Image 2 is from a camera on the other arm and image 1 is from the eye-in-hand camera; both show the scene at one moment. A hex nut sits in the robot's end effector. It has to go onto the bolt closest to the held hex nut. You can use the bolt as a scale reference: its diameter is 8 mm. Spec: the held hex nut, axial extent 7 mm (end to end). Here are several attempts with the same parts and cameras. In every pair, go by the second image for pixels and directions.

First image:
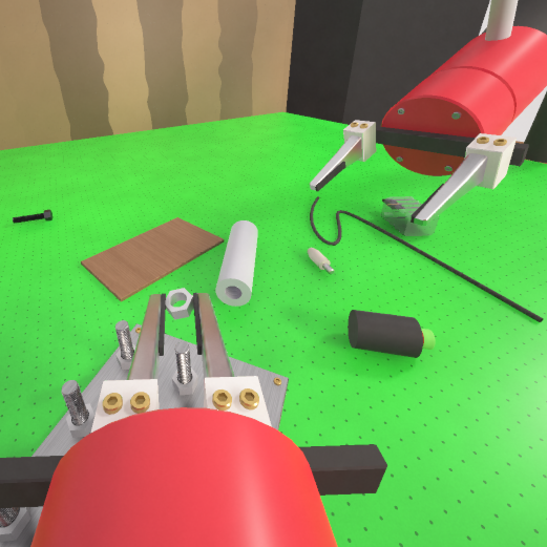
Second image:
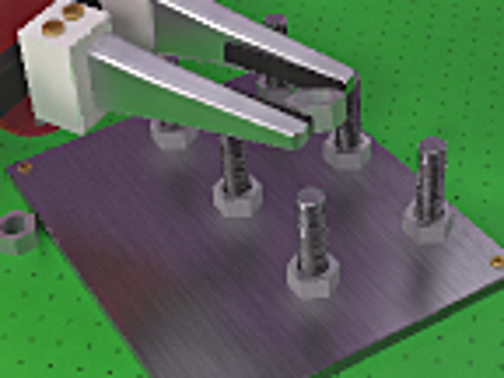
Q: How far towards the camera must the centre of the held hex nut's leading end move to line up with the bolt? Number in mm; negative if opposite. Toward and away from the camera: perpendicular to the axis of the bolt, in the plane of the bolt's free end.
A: -2.6

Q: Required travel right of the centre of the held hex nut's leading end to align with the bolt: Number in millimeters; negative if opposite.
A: -2.3

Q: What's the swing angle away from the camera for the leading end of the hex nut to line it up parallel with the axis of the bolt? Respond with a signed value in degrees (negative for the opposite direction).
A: 13.3

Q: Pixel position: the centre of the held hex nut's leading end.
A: (317, 123)

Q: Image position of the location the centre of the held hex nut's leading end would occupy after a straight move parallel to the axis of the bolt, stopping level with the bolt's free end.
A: (319, 202)

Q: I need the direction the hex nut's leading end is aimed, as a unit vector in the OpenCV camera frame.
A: [0.10, 0.84, 0.53]

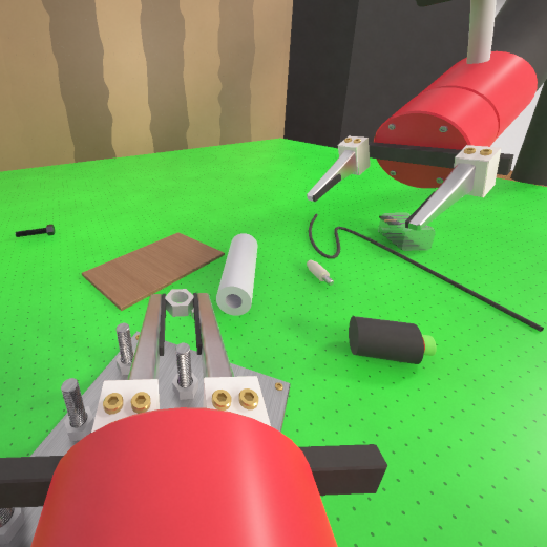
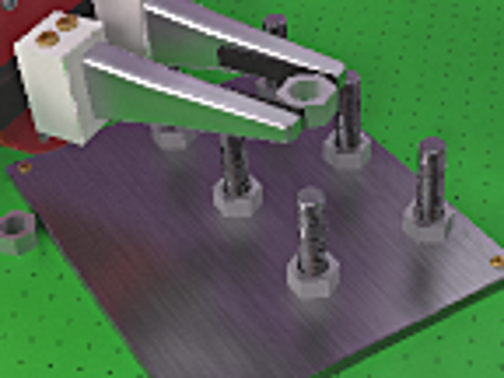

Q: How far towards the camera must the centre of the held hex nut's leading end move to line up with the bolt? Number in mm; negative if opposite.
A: 0.2

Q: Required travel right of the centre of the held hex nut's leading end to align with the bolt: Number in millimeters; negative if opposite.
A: -0.2

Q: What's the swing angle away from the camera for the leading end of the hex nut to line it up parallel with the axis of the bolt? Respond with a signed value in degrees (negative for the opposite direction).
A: -1.5

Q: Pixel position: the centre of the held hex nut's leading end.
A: (308, 112)

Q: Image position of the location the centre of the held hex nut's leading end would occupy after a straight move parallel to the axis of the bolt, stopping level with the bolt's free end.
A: (311, 195)

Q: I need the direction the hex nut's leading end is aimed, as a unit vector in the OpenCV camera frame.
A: [0.05, 0.69, 0.73]

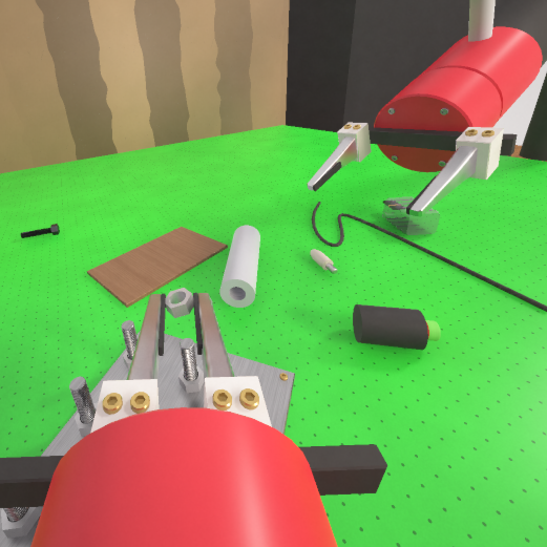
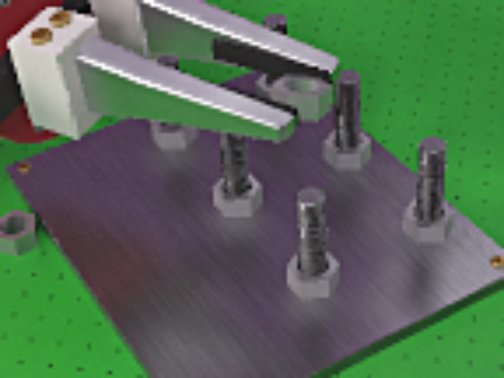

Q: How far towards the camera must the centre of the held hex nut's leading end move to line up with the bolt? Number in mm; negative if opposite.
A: 1.3

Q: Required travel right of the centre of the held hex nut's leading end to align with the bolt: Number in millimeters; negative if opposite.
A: 1.8

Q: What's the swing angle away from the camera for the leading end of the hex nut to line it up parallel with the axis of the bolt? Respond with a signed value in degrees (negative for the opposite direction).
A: 10.6

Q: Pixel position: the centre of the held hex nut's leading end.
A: (300, 110)

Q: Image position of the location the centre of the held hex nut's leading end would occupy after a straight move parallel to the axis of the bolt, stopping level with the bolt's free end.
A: (303, 193)

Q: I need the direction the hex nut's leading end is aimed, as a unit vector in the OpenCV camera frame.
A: [-0.08, 0.82, 0.56]

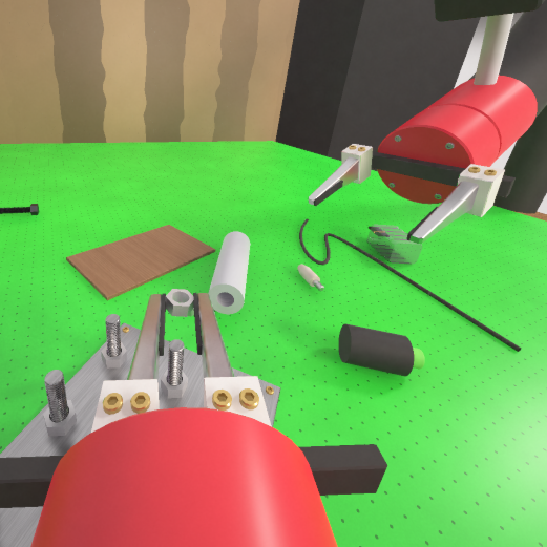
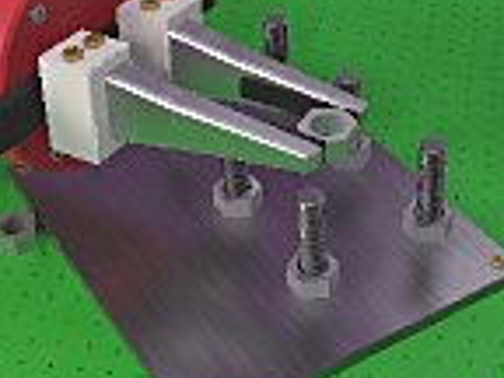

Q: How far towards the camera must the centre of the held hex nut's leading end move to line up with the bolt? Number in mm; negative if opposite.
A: -3.2

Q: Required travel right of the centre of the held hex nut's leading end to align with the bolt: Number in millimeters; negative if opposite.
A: -5.0

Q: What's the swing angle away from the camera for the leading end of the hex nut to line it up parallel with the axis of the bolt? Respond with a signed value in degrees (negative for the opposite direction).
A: -3.7

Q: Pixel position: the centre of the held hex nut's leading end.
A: (328, 145)

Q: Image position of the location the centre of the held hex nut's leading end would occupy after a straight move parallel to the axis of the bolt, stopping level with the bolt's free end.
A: (330, 203)

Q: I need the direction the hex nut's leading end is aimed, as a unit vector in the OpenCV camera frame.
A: [0.05, 0.66, 0.75]

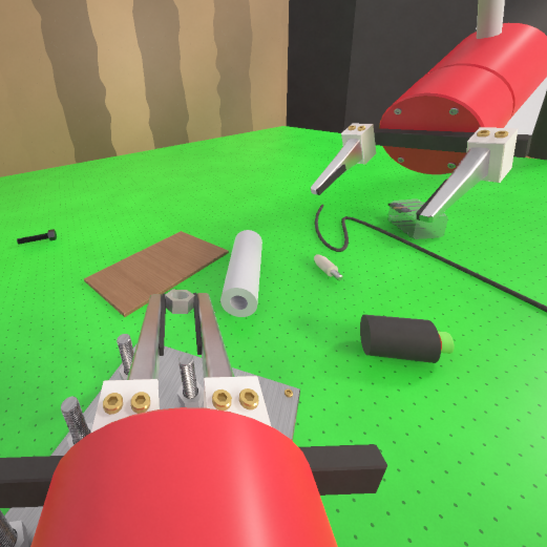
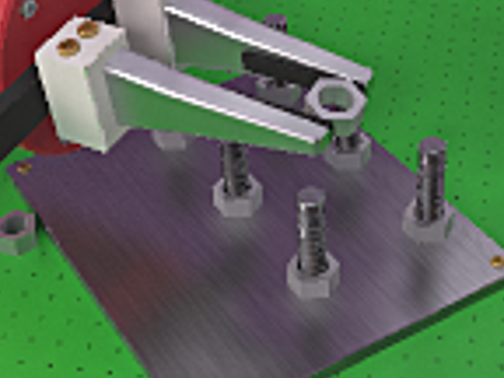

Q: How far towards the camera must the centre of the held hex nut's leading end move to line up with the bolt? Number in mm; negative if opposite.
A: -3.4

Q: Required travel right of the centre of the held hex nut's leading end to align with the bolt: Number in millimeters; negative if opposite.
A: -6.1

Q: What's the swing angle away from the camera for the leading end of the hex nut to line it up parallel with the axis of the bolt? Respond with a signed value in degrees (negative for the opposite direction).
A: -13.9

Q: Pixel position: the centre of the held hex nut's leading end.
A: (333, 117)

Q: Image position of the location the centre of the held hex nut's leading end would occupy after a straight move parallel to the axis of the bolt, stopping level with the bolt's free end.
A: (334, 203)

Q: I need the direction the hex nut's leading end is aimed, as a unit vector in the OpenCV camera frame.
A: [-0.11, 0.51, 0.85]
